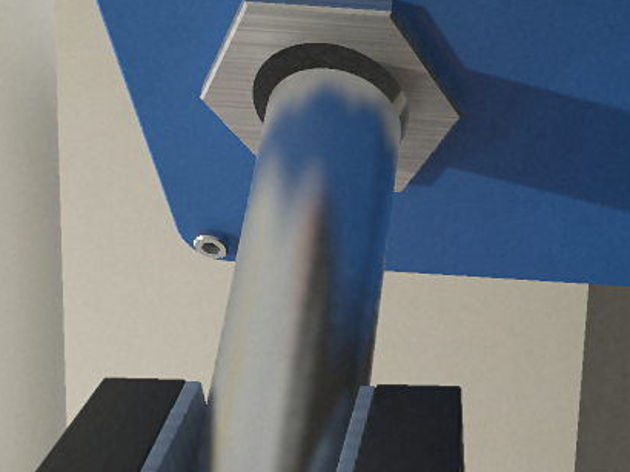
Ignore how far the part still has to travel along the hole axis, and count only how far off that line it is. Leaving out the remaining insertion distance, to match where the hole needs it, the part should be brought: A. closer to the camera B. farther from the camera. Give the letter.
B

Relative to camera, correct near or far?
Far

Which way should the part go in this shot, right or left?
It should go left.

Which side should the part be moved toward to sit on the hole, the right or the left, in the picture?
left

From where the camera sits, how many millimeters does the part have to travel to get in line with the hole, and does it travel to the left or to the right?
1 mm, to the left
